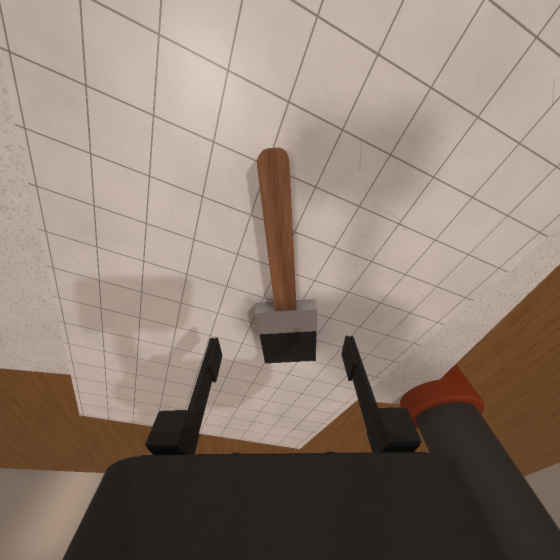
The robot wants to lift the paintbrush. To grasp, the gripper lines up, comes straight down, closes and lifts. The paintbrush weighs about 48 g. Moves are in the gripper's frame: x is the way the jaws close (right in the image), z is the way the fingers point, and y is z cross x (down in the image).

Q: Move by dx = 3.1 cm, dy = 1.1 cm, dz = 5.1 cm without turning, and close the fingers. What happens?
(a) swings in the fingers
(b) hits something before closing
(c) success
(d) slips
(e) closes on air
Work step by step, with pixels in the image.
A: Open fingertips: [271, 305] and [363, 304]
Their height above the table: 0.5 cm
Way in: a finger hits the paintbrush at [269, 319].
Answer: b
